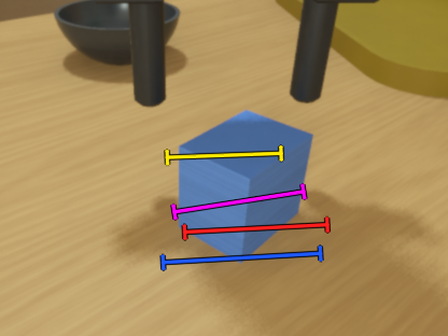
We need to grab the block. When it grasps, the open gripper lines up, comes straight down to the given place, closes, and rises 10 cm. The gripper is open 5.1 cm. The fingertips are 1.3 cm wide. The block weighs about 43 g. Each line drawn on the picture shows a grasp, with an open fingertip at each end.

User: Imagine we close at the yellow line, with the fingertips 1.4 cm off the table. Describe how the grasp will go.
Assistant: A finger catches its edge, and pushes it aside.
